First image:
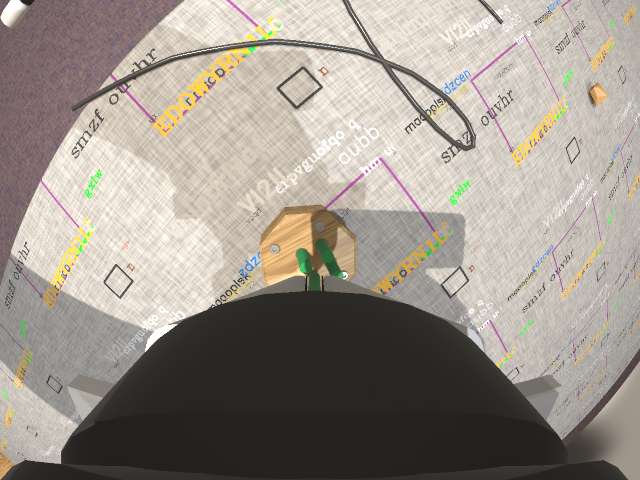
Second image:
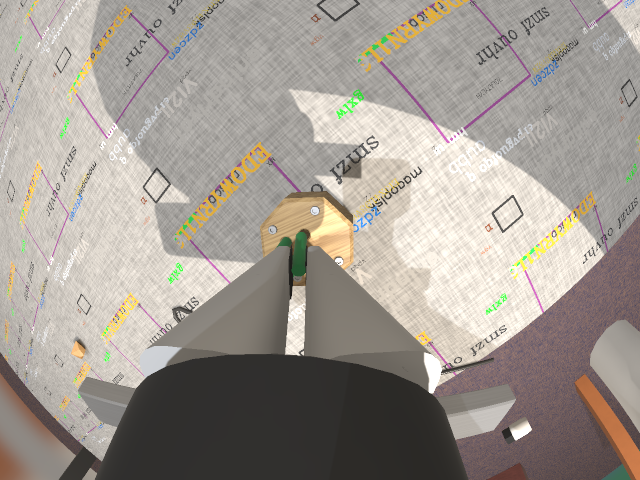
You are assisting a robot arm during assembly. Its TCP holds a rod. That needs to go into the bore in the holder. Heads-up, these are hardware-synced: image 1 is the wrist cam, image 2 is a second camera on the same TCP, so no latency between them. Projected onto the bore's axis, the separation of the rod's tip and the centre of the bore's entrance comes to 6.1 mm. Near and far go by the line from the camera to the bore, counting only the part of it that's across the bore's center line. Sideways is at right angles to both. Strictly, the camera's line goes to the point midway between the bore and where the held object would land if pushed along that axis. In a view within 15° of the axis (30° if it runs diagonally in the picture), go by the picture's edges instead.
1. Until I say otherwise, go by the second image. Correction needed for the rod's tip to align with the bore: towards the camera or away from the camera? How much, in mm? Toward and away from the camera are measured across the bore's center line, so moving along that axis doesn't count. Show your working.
The second image: tip at (301, 237), bore at (304, 234)
The first image: tip at (314, 277), bore at (311, 272)
Let g be the gap along the axis, d the offset away from the second image's camera, and s the offset to the right in the second image
s ≈ -0.9 mm
In the second image it looks 1.7 mm out along the axis: 0.32 g + 0.95 d + 0.01 s = 1.7
In the first image it looks 3.1 mm out along the axis: 0.4 g - 0.68 d - 0.62 s = 3.1
Solving: g = 6.0 mm, d = -0.2 mm
Answer: 0.2 mm away
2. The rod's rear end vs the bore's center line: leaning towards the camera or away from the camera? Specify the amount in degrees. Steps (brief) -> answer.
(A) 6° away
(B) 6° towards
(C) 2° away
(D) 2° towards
Tip at (301, 237)
30 mm back along its center line: (299, 265)
If it were straight, that would be at (290, 258)
The difference has a component of 2.8 px away from the camera
At about 2.18 px/mm, that's 2.8 / 2.18 = 1.3 mm
Its rear end leans asin(1.3 / 30) = 2° that way, so its tip points towards the camera
Answer: C
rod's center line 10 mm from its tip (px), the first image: (314, 283)
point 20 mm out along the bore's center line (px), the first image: (316, 288)
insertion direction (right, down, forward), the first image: [-0.12, -0.31, 0.94]
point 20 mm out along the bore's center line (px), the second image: (298, 246)
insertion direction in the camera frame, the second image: [0.11, -0.33, 0.94]
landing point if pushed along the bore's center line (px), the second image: (303, 233)
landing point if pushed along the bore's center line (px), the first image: (313, 272)
